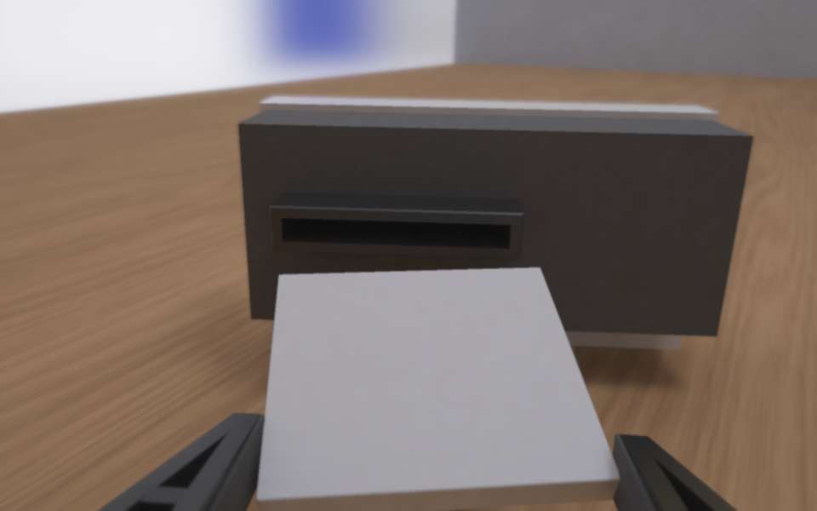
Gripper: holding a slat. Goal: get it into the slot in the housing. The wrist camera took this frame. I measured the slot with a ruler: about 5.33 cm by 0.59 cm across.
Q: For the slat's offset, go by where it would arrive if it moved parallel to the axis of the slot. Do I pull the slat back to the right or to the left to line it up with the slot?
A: left
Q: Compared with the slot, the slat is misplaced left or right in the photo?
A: Right
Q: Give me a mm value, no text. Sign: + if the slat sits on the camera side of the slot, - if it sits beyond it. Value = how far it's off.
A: -3
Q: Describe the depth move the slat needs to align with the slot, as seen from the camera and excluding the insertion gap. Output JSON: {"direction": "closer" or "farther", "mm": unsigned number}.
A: {"direction": "closer", "mm": 3}
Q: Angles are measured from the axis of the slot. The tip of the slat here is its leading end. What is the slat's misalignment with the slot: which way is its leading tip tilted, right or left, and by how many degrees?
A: Left, 11 degrees
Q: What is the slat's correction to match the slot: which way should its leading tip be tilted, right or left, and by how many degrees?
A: Right, 11 degrees
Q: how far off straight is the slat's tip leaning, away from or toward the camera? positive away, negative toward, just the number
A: -17°
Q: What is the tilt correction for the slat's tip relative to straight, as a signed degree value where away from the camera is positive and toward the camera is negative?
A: +17°
